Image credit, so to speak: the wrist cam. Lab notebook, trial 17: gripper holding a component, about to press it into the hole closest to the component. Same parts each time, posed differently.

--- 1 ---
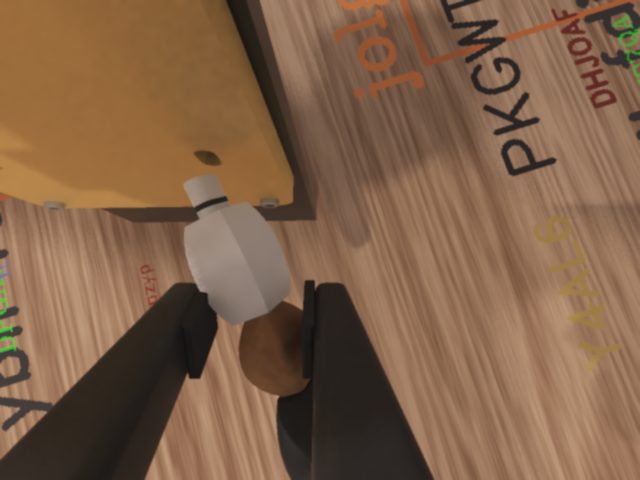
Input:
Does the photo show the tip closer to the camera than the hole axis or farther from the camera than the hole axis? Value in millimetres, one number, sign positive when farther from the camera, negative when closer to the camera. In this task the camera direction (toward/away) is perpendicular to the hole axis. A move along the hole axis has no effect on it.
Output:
-0.8

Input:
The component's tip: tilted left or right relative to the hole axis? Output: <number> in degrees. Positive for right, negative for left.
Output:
-27

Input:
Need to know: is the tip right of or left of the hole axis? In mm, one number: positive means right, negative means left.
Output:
-1.3
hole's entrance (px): (208, 158)
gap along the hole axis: 3.9 mm

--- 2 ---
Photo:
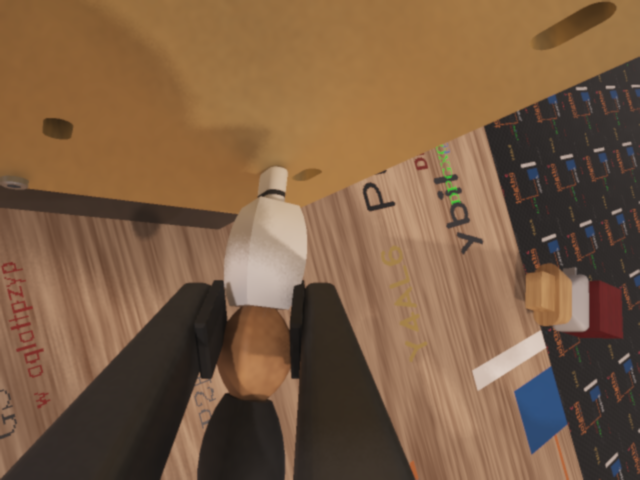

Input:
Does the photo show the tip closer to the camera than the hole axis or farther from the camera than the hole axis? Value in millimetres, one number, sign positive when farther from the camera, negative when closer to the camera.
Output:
-1.9

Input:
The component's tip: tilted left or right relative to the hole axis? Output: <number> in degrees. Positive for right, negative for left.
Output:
+6

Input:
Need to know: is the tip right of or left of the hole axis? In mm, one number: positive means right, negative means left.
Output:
-6.1
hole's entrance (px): (306, 175)
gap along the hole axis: 0.3 mm

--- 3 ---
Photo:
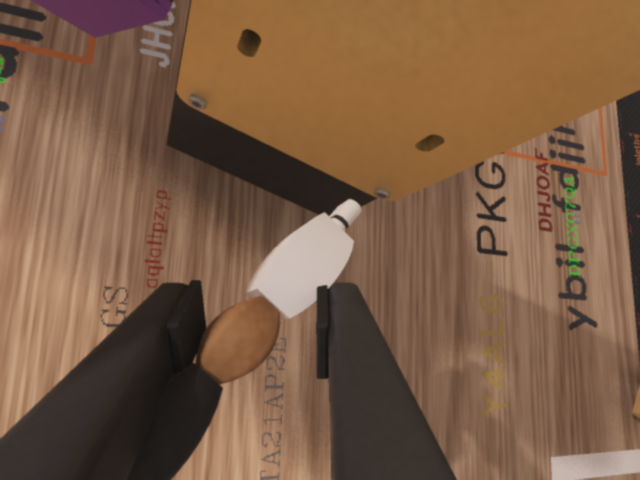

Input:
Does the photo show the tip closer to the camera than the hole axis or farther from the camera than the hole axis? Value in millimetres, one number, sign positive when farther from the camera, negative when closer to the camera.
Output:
-3.2

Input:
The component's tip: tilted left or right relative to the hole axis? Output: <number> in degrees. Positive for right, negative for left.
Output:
+19

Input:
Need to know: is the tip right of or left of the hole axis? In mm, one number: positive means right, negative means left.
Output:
-11.4
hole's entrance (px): (429, 143)
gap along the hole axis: 20.3 mm

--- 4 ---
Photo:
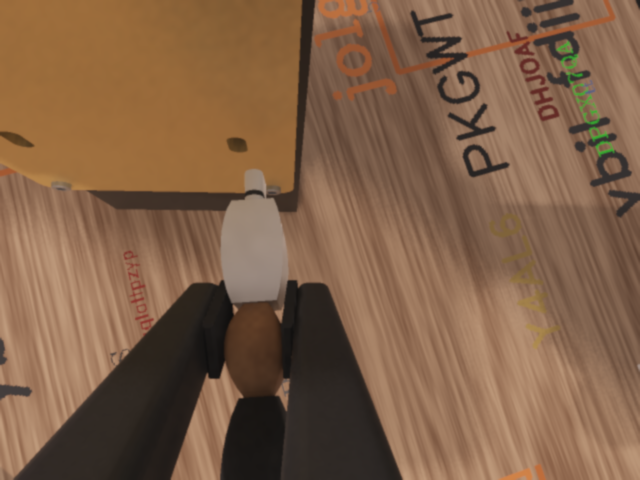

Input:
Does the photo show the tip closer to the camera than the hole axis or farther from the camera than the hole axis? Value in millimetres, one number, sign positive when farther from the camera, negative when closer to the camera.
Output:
-1.3

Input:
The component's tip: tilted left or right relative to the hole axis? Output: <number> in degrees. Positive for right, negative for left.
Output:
-2

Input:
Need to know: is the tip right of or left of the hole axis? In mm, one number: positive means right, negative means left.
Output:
+3.6
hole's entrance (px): (237, 145)
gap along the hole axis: 6.8 mm

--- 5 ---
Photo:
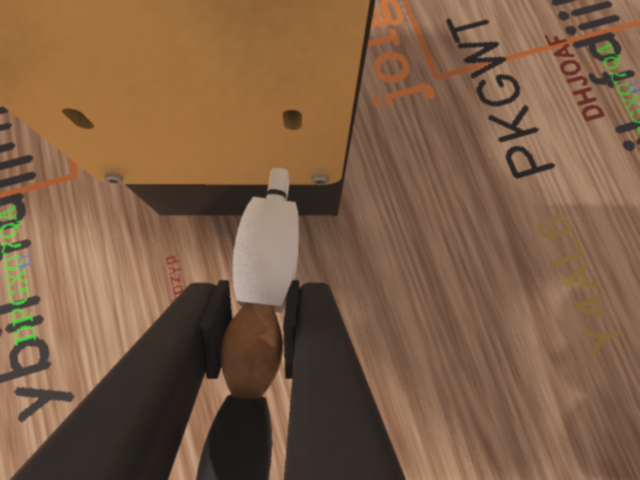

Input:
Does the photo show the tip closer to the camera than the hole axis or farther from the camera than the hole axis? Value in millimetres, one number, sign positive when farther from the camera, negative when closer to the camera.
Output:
+0.3

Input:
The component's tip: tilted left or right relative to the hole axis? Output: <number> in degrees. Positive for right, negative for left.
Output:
+7

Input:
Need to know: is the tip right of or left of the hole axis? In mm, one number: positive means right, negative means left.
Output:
-2.1
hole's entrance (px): (292, 120)
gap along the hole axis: 11.4 mm

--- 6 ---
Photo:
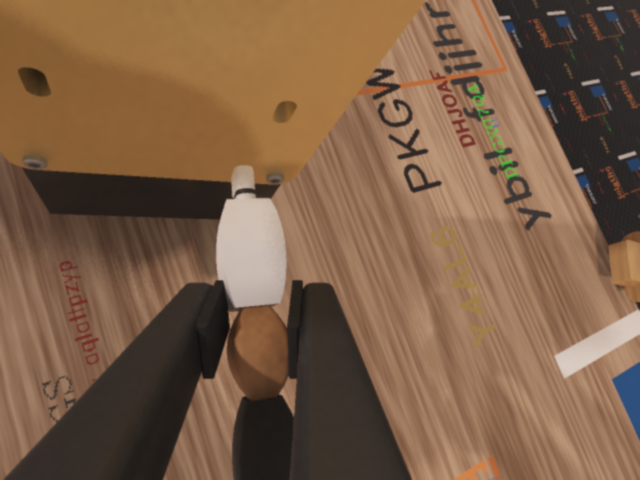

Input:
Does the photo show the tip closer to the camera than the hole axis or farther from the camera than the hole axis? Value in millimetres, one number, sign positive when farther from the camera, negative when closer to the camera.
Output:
+1.0

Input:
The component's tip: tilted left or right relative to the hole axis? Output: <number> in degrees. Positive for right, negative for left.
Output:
-3

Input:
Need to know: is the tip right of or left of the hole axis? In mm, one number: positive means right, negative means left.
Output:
-8.4
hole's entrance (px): (284, 112)
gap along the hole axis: 11.7 mm
